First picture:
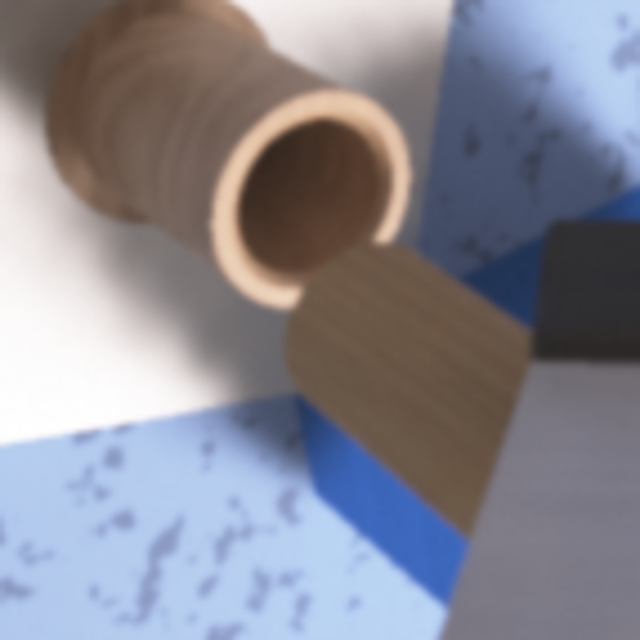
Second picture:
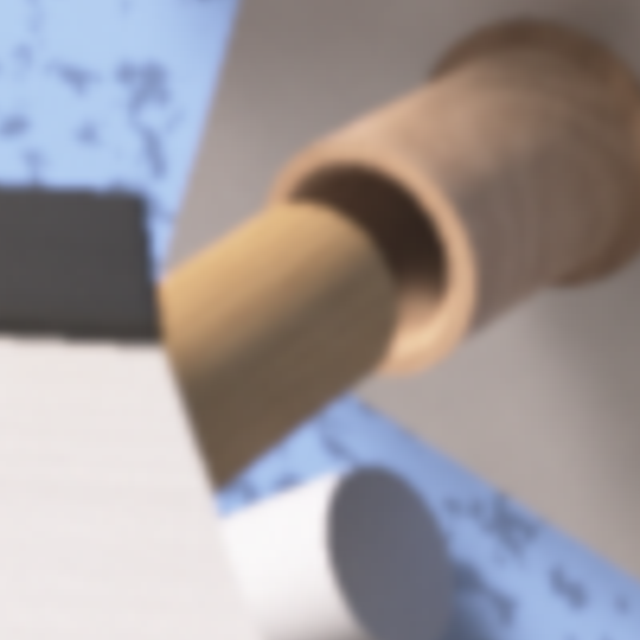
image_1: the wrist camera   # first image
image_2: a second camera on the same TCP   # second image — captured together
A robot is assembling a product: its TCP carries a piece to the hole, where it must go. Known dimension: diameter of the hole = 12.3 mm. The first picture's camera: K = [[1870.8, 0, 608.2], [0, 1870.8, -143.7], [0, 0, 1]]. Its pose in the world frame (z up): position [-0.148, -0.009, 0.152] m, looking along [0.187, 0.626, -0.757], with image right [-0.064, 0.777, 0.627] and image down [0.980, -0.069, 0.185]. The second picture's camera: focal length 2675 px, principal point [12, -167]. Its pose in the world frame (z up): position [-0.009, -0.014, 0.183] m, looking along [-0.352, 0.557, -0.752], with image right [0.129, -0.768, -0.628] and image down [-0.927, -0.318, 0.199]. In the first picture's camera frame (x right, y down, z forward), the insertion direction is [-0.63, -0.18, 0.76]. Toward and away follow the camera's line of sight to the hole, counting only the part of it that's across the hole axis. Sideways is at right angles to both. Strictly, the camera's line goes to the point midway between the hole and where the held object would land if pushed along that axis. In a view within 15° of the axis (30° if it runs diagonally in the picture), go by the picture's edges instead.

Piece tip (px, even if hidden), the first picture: [352, 317]
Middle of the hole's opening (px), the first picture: [314, 199]
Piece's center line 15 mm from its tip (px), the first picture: [467, 406]
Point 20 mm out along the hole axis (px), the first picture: [468, 297]
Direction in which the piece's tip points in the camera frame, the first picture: [-0.59, -0.18, 0.79]
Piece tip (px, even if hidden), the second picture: [327, 285]
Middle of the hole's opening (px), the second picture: [365, 258]
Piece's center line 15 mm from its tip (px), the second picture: [200, 376]
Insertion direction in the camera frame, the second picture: [0.63, -0.20, 0.75]
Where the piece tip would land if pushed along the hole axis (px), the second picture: [421, 229]
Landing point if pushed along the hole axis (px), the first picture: [270, 258]

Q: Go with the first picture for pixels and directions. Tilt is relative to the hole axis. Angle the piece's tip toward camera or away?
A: toward

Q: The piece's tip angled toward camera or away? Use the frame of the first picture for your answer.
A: away

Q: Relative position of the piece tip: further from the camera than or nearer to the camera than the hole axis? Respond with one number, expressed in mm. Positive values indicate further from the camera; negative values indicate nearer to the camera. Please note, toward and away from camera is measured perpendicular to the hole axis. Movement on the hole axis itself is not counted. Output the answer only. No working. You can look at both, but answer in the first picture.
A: 0
